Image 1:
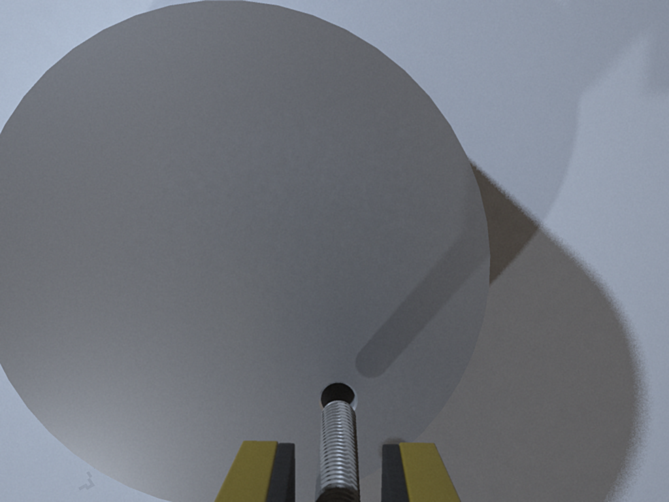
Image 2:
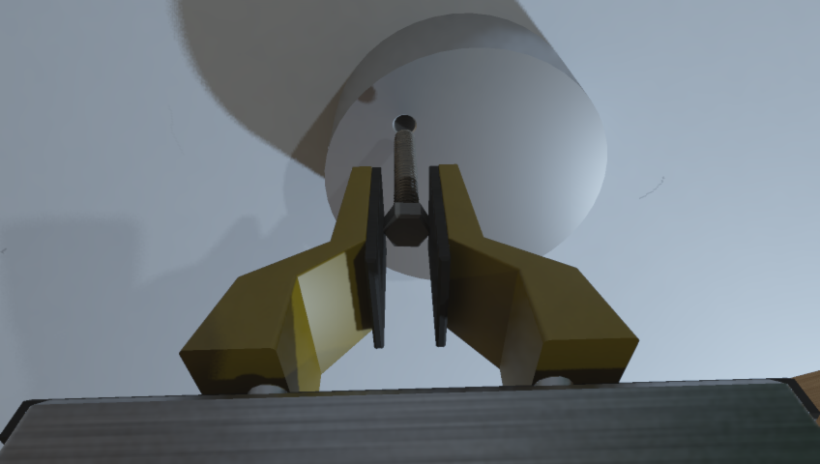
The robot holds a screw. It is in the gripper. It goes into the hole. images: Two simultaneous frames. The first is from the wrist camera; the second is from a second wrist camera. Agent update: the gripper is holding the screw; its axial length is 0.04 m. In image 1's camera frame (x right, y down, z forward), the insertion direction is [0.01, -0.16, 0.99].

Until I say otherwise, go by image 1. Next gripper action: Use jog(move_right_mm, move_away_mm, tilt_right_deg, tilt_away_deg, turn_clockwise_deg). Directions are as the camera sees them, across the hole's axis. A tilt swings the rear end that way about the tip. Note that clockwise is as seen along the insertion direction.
jog(-0.1, 0.1, 0, 0, 0)
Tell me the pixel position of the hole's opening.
(338, 400)
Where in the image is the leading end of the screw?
(338, 416)
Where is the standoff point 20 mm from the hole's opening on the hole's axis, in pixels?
(337, 452)
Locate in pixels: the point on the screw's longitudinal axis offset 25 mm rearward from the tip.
(337, 495)
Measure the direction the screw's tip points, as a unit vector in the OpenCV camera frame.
[0.01, -0.16, 0.99]
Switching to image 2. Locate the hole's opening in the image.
(404, 125)
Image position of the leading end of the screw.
(404, 138)
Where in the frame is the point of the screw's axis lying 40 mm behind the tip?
(407, 232)
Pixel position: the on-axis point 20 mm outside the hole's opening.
(405, 162)
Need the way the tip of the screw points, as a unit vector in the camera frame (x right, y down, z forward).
[-0.02, -0.66, 0.75]
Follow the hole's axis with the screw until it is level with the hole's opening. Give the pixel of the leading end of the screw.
(404, 125)
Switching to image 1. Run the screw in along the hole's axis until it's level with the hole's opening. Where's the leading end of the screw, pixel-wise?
(338, 399)
